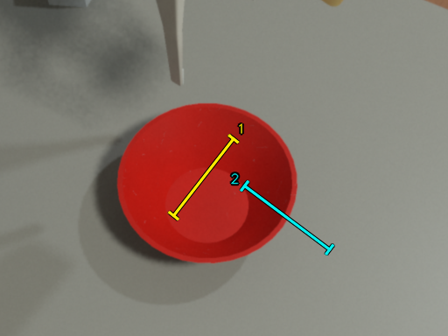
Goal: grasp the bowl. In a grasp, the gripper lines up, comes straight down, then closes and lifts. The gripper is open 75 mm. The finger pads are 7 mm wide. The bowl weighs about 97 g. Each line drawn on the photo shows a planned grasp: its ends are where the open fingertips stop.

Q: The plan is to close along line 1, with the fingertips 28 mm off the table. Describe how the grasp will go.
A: A finger hits the bowl on the way in.
